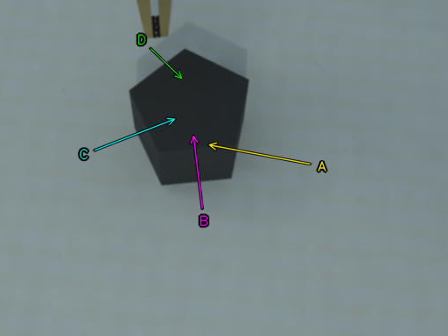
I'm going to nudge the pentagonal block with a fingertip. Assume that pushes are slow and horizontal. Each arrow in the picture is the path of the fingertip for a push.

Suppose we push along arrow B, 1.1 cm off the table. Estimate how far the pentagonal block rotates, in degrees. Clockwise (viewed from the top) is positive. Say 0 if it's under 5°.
0
